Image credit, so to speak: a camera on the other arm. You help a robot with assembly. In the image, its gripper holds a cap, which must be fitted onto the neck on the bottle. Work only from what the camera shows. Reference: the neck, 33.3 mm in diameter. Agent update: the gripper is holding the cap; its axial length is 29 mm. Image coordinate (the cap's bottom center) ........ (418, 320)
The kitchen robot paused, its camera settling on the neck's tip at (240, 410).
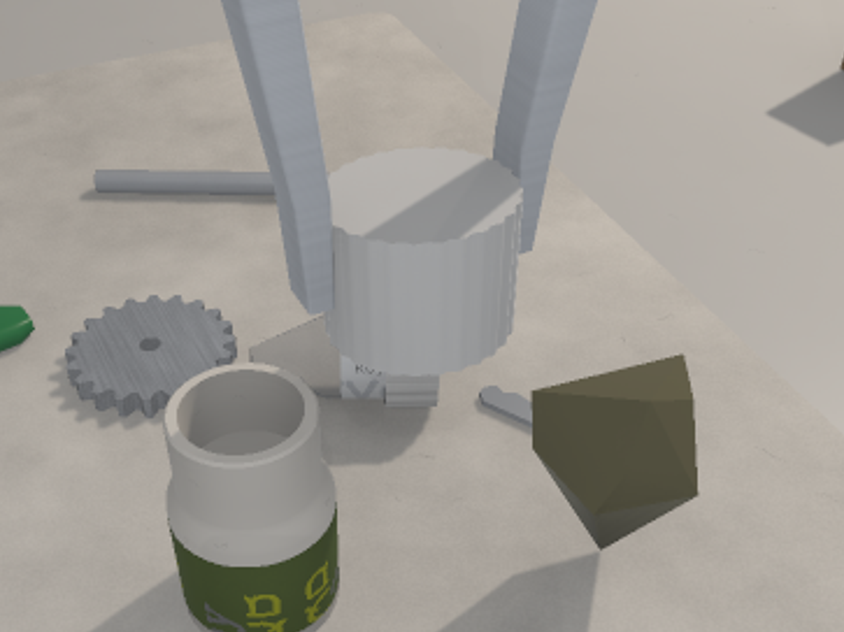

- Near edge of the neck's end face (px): (237, 463)
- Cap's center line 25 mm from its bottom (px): (418, 213)
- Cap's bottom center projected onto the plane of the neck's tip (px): (416, 361)
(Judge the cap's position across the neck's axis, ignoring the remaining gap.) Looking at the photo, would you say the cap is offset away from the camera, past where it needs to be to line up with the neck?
Yes
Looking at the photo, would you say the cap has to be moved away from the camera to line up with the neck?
No
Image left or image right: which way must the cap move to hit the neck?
Image left
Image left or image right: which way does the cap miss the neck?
Image right
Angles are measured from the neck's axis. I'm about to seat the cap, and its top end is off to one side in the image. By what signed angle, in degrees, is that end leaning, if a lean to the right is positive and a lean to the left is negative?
-1.6°
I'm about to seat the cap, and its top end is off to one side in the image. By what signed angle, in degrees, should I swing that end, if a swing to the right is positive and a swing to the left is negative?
1.6°
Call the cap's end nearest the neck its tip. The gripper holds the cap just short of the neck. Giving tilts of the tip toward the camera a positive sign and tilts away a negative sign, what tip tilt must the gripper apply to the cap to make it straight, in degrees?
-2.9°
